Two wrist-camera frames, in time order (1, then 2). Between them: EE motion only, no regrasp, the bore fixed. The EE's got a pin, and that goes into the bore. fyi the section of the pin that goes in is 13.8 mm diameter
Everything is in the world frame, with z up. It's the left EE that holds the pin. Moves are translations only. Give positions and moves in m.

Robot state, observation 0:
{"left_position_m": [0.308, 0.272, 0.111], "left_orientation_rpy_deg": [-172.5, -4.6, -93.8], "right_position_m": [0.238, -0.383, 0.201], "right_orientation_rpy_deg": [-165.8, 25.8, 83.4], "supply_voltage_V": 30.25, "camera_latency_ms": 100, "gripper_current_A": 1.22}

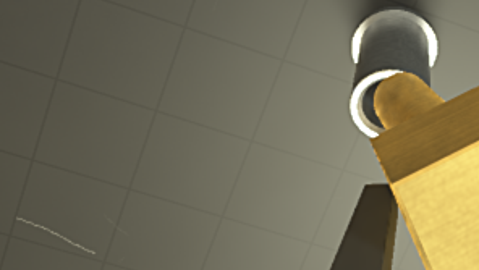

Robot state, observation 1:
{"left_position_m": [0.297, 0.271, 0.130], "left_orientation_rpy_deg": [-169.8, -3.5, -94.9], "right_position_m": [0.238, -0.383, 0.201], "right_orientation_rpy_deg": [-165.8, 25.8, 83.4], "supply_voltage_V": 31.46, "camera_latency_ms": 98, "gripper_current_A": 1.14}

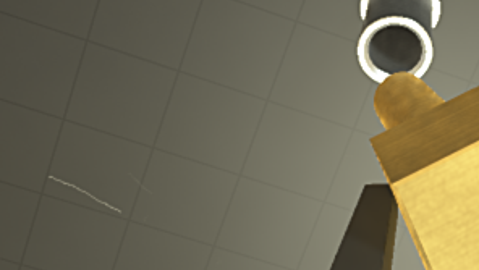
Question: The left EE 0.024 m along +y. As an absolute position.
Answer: [0.297, 0.295, 0.130]
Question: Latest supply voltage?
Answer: 31.46 V
